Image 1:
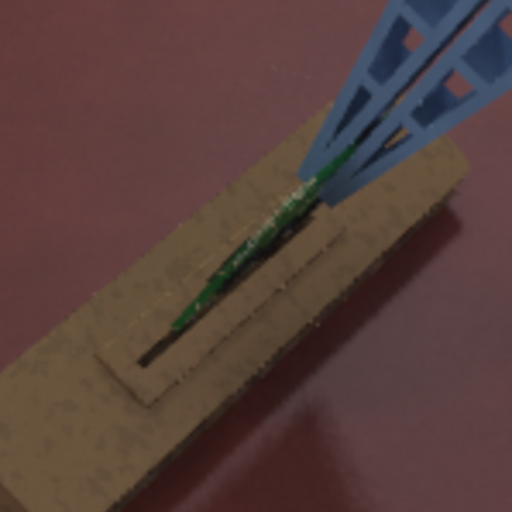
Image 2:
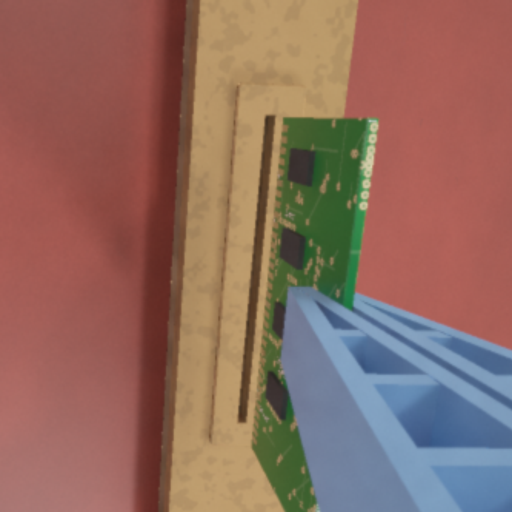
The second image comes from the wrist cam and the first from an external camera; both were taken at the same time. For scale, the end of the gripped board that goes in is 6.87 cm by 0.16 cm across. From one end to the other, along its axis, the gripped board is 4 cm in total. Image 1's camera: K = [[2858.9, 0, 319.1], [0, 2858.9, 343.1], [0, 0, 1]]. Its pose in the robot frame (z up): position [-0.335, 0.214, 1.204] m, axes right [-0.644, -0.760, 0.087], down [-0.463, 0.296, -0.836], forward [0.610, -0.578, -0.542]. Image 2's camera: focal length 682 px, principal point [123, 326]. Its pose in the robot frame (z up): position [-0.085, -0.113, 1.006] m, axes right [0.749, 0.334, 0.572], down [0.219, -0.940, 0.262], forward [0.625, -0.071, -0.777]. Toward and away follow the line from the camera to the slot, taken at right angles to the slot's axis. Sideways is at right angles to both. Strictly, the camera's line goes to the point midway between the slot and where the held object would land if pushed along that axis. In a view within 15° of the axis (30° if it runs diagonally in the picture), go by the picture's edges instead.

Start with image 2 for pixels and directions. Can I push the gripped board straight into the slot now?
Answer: Yes. It's lined up and straight, so slide it straight in.
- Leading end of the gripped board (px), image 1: [261, 252]
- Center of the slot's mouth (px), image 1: [229, 286]
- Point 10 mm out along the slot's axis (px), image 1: [255, 258]
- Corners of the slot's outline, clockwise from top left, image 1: [137, 359], [306, 212], [313, 220], [145, 368]
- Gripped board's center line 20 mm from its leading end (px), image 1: [315, 193]
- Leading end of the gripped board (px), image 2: [269, 293]
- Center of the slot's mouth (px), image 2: [255, 279]
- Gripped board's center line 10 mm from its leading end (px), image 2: [283, 307]
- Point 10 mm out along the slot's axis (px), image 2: [267, 290]
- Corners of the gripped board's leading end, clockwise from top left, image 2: [282, 124], [290, 124], [258, 441], [251, 441]
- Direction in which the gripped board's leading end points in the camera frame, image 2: [-0.06, -0.29, 0.95]
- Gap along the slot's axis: 12.0 mm
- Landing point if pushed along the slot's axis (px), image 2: [255, 280]
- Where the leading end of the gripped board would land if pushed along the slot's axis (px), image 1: [230, 286]
